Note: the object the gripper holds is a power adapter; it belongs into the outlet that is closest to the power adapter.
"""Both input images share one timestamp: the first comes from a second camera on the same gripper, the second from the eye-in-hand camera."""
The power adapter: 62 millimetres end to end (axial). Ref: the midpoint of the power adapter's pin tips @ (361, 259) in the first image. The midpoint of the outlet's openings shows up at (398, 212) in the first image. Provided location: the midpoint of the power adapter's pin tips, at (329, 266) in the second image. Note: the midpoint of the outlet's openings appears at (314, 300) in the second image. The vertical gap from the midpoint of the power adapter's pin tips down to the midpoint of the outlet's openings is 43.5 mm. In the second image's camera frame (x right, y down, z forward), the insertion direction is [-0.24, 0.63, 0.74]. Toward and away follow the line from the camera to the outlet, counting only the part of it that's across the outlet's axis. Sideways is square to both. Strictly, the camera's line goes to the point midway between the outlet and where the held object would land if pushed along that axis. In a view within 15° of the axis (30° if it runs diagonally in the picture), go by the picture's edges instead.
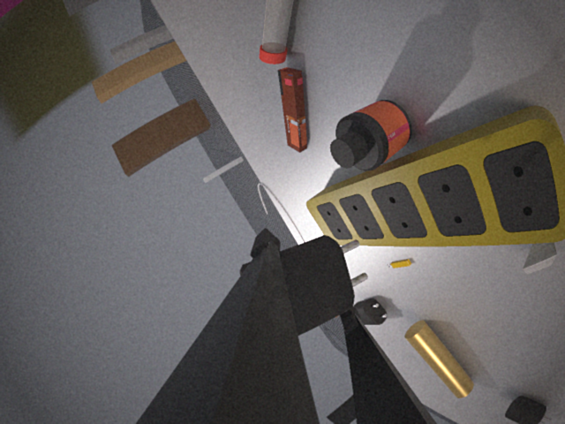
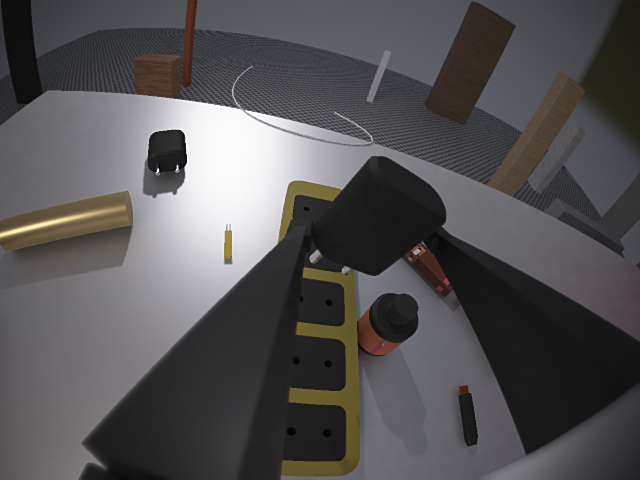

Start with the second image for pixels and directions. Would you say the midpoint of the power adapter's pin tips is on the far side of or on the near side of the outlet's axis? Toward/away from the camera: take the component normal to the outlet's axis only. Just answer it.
Near side
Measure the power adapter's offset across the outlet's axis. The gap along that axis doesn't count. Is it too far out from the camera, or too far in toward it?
Too far in toward the camera, 4.1 mm.
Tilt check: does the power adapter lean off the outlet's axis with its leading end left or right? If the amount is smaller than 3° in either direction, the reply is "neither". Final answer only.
Left
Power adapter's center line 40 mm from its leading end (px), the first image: (296, 290)
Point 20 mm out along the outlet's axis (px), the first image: (381, 231)
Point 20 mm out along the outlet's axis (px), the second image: (322, 284)
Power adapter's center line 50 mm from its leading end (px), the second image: (395, 204)
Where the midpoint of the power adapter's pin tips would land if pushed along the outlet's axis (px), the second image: (310, 305)
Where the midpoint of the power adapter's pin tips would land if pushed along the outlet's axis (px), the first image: (404, 215)
